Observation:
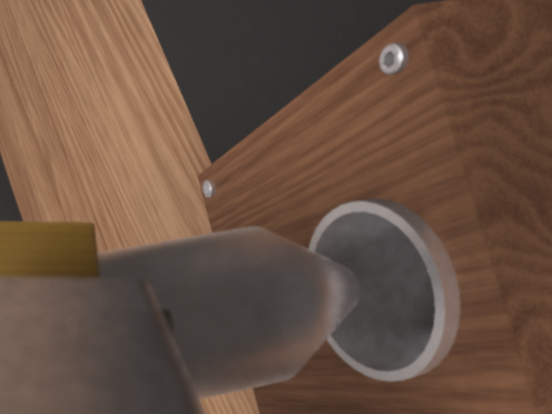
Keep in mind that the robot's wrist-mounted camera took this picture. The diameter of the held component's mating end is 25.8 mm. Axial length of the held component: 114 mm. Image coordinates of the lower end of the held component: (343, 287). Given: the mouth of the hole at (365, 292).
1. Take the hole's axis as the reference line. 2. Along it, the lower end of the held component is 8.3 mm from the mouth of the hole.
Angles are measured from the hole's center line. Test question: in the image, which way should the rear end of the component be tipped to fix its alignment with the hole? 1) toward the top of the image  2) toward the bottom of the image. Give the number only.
2

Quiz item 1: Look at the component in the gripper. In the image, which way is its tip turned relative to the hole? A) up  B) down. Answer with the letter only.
B
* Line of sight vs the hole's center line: 51°

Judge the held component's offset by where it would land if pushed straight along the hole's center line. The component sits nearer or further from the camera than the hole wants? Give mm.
Nearer, 5.6 mm.
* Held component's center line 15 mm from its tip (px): (263, 303)
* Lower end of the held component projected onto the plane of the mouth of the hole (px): (385, 277)

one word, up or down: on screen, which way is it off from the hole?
up

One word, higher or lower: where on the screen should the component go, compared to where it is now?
lower
